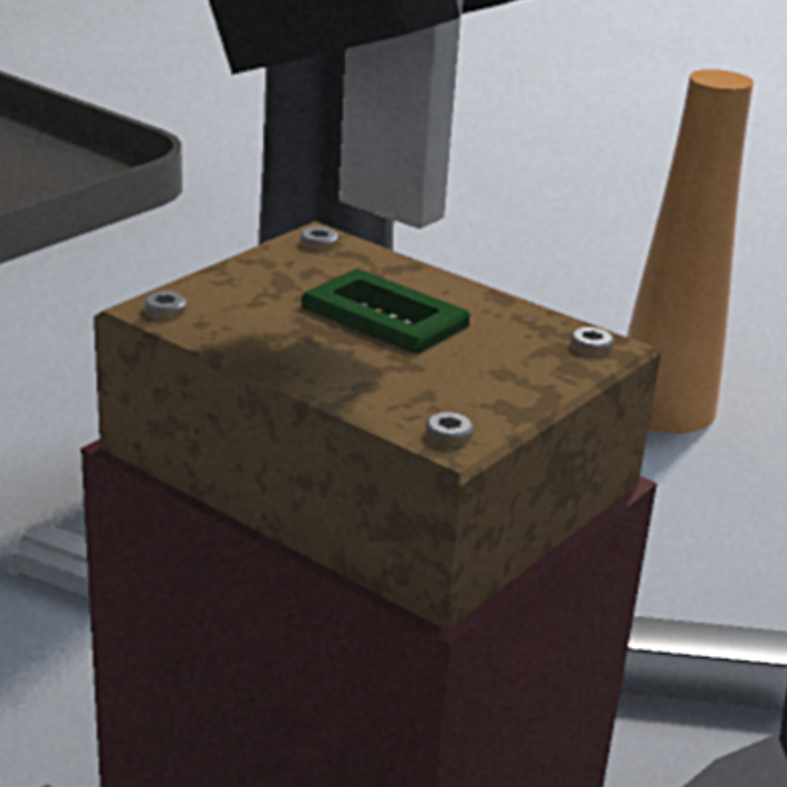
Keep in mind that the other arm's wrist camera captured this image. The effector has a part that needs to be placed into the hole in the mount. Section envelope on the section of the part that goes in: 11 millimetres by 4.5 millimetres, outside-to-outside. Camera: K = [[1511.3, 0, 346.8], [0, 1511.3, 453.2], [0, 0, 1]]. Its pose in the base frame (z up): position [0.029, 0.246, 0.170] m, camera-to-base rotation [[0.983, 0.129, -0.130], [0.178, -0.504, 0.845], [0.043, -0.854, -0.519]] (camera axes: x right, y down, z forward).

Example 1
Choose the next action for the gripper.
It's lined up and straight, so guide it straight in.
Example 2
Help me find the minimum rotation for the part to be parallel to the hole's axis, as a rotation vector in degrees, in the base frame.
[0, 0, 0]
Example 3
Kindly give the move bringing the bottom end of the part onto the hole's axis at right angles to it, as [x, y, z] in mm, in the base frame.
[0.0, 0.0, 0.0]
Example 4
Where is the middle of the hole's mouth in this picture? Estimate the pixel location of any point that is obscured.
[385, 301]
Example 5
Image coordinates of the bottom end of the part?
[391, 210]
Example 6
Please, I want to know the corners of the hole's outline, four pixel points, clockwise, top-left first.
[330, 292], [359, 278], [442, 310], [413, 325]
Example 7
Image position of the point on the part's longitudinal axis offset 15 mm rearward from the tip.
[400, 69]
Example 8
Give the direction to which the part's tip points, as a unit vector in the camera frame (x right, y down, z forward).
[-0.04, 0.85, 0.52]
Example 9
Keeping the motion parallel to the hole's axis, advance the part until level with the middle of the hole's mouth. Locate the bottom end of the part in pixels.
[385, 301]
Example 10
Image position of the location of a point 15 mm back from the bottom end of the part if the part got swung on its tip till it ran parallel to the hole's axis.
[400, 69]
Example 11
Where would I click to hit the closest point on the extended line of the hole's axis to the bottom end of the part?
[391, 210]
